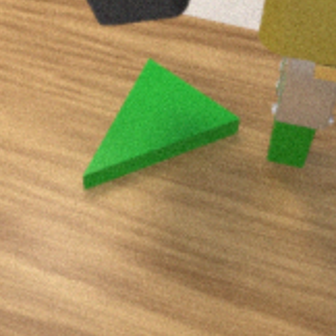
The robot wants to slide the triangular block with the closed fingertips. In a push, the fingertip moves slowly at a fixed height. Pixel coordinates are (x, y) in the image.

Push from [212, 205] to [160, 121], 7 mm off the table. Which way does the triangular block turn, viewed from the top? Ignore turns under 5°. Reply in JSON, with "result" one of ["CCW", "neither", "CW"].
{"result": "neither"}
